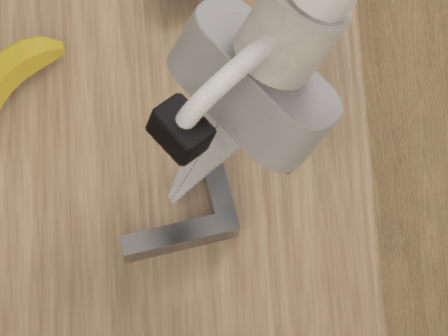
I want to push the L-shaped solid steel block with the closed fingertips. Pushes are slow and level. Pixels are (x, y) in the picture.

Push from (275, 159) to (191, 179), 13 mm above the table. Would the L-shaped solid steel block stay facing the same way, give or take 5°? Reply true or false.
false
